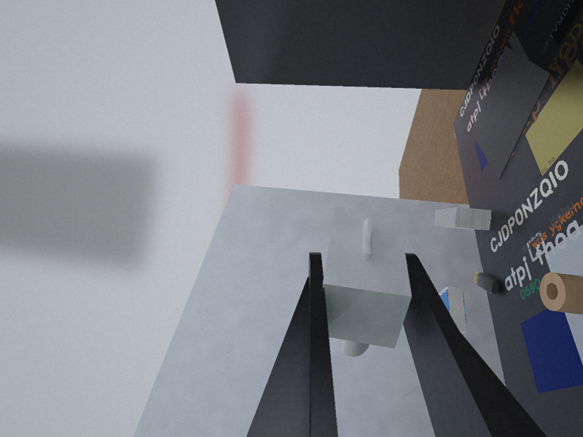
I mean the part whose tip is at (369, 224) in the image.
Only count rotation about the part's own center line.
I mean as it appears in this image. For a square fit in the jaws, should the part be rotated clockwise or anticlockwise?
Anticlockwise

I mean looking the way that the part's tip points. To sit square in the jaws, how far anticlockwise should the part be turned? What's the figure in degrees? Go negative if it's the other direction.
-10

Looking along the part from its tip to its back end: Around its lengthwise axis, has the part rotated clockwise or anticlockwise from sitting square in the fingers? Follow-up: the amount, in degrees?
10° clockwise

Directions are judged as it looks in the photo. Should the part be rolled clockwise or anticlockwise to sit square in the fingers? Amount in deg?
10° anticlockwise

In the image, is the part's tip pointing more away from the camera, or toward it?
Toward
